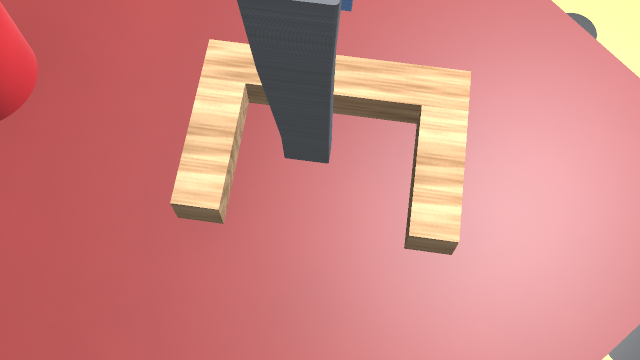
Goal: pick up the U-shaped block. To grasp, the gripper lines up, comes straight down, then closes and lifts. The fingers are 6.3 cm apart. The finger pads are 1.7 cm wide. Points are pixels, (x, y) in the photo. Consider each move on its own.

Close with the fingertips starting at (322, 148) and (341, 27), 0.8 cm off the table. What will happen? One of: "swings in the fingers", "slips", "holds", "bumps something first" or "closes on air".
holds

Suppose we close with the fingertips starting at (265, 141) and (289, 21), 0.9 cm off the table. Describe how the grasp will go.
It's held firmly, and lifts cleanly.

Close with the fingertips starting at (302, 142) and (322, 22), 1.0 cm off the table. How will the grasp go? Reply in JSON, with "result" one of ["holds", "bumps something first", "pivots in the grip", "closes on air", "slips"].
{"result": "holds"}

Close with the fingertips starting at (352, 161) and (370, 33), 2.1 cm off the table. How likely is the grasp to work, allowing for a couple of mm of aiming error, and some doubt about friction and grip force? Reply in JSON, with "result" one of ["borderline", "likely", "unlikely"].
{"result": "unlikely"}

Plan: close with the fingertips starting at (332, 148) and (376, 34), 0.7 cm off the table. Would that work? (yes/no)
yes

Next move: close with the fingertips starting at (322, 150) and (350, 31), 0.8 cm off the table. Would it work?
Yes

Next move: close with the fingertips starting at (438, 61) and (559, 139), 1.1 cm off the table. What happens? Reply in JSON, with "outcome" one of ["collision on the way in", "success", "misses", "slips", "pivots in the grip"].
{"outcome": "collision on the way in"}

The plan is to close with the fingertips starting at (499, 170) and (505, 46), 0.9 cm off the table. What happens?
The fingers miss it, and close on air.

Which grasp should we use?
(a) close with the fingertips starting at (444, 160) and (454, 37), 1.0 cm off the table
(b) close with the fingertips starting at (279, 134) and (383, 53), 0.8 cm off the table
(b)
